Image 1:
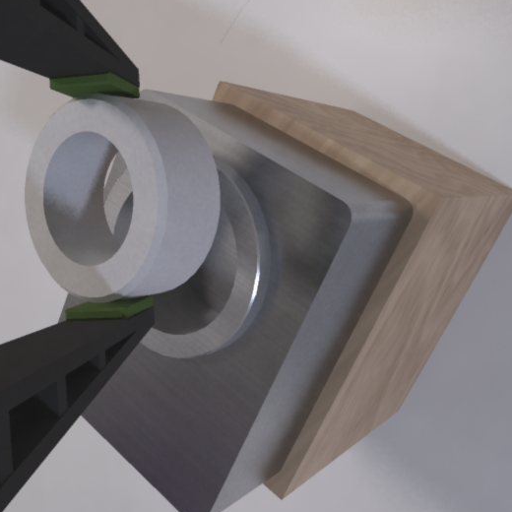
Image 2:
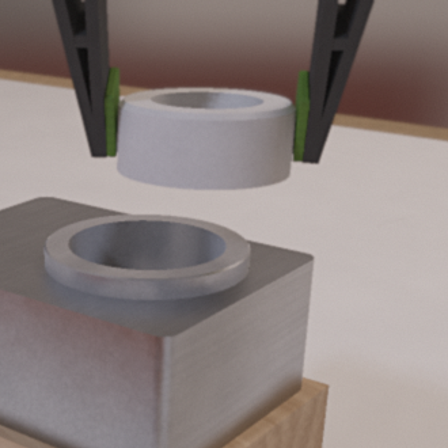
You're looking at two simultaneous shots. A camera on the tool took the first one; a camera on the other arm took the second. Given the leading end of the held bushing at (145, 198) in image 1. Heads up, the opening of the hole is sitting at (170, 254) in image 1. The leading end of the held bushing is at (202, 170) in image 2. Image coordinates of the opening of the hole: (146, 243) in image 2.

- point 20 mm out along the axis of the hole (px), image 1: (108, 262)
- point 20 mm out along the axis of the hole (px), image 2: (148, 161)
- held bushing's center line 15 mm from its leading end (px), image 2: (206, 100)
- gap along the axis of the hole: 21 mm
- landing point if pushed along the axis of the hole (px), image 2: (198, 263)
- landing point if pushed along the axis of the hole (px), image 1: (210, 196)
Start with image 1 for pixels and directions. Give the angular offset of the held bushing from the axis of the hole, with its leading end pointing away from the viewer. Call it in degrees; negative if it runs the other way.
-2
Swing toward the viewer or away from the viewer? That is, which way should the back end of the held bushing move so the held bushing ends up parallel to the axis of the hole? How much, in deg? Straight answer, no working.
toward, 2 degrees
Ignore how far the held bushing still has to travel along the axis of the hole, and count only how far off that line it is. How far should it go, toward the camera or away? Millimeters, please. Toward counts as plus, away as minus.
-13 mm
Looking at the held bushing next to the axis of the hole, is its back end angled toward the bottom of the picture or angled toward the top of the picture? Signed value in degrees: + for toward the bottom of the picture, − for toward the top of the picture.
0
